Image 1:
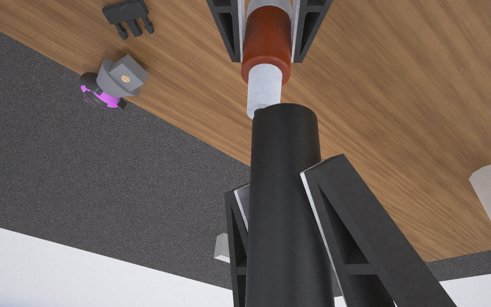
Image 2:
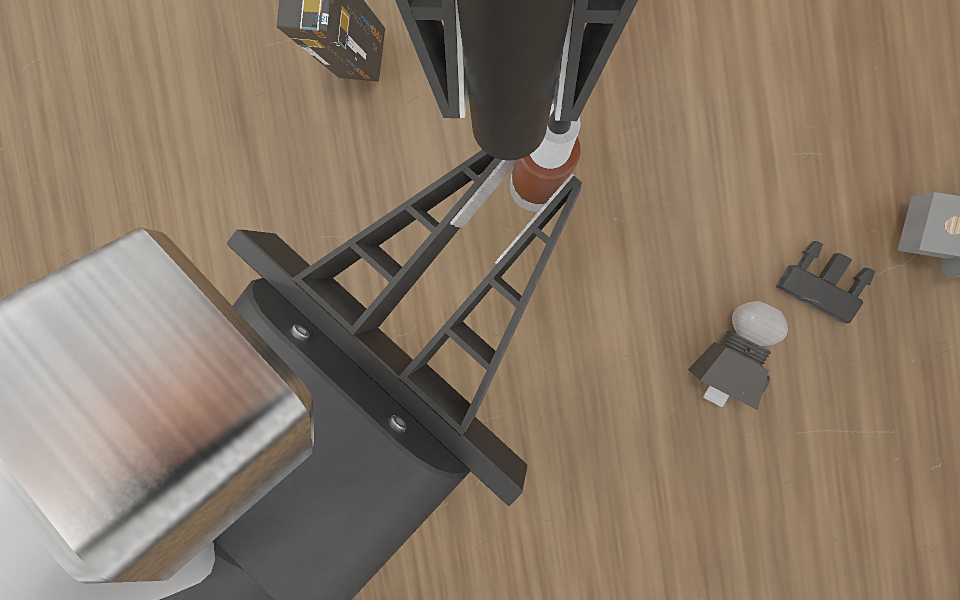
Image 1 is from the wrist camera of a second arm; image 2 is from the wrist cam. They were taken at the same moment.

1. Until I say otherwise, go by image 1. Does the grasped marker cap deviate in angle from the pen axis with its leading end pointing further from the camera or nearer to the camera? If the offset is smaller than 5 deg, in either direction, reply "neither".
neither

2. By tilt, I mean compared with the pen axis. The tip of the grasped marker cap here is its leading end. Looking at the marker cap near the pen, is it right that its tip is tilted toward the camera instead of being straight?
No

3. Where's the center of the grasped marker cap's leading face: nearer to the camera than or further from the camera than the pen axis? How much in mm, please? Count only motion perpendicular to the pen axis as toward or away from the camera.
Nearer, 11.2 mm

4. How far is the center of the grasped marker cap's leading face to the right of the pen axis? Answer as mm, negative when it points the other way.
5.5

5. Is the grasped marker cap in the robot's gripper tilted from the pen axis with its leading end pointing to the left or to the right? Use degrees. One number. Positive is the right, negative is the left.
-2

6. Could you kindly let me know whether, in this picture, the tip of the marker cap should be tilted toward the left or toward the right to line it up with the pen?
The tip should be tilted toward the right.
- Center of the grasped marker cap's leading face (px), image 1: (284, 122)
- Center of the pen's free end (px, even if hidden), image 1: (261, 141)
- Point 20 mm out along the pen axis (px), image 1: (256, 215)
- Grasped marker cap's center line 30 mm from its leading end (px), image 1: (287, 262)
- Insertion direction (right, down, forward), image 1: [0.08, -0.90, 0.42]
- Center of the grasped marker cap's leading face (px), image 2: (509, 124)
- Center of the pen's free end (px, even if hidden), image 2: (566, 103)
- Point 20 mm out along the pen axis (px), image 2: (588, 44)
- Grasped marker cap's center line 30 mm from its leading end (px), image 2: (513, 31)
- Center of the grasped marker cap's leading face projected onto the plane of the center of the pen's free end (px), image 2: (509, 126)
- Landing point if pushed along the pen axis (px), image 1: (284, 120)

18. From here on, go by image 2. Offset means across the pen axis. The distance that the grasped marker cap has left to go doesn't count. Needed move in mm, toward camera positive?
-7.7 mm

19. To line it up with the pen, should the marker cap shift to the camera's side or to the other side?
the other side
